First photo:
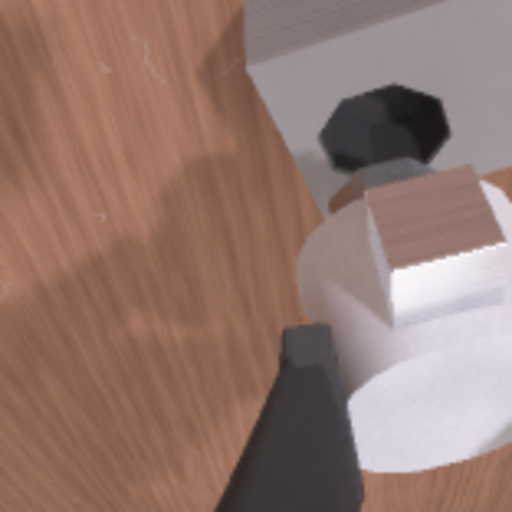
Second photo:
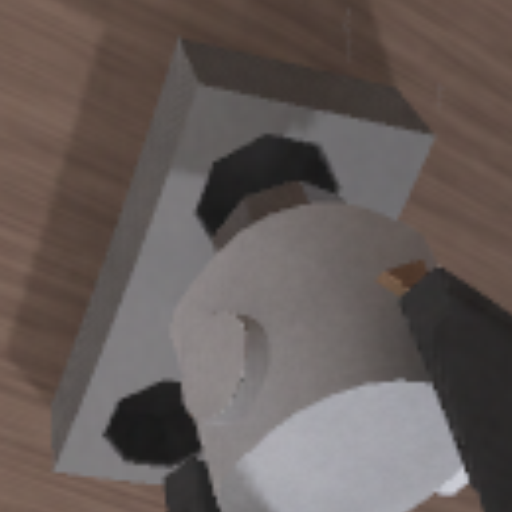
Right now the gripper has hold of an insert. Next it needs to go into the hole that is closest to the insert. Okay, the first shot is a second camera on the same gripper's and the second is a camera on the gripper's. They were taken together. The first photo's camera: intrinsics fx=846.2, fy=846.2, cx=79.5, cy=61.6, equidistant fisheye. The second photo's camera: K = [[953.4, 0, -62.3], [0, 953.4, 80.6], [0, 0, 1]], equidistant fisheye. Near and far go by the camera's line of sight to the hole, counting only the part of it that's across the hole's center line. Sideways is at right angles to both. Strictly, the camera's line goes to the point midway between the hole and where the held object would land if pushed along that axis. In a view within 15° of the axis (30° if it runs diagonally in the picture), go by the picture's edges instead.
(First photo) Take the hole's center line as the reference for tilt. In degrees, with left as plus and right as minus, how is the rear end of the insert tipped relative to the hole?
-8°
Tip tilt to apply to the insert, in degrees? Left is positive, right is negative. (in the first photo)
-8°
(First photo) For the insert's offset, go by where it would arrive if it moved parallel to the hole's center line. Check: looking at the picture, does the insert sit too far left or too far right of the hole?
Too far left
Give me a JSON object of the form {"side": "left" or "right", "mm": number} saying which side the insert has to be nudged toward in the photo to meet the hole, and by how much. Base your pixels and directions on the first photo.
{"side": "right", "mm": 1.6}
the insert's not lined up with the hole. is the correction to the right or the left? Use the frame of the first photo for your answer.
to the right
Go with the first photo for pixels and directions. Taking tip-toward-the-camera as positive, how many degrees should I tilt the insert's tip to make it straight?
4 degrees
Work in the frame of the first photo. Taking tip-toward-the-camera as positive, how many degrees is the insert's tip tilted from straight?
-4 degrees
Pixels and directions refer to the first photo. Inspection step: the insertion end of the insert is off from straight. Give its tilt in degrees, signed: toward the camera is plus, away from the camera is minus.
-4°
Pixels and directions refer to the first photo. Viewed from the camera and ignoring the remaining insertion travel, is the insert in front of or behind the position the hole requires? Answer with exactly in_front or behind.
behind
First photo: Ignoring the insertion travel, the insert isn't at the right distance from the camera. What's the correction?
Bring it closer to the camera.
